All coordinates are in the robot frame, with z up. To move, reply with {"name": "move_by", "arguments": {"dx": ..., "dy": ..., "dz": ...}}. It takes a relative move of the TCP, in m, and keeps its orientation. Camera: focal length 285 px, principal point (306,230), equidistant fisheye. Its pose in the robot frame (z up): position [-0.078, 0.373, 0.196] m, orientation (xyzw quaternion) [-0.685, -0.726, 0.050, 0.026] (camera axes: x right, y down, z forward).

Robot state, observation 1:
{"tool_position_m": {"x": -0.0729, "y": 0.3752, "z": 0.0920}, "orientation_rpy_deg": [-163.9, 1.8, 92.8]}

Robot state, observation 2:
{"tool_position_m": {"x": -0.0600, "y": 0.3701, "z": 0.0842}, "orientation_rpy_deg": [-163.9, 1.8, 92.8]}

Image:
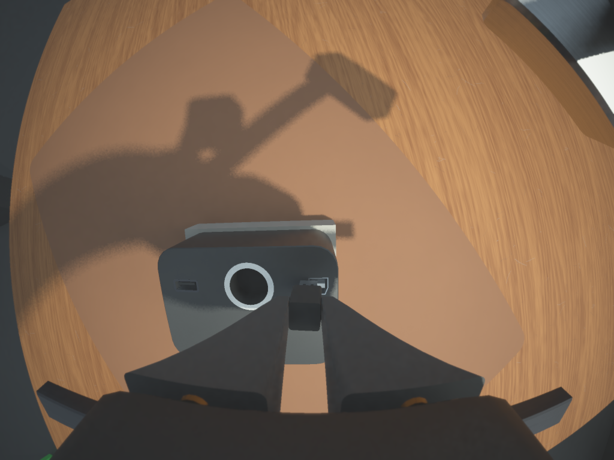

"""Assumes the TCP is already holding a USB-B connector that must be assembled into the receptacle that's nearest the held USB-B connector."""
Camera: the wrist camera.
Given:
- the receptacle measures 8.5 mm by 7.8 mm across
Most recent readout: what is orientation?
[-163.9, 1.8, 92.8]
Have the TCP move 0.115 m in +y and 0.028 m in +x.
{"name": "move_by", "arguments": {"dx": 0.0280, "dy": 0.1150, "dz": 0.0000}}
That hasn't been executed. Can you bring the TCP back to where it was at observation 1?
{"name": "move_by", "arguments": {"dx": -0.0129, "dy": 0.0051, "dz": 0.0078}}
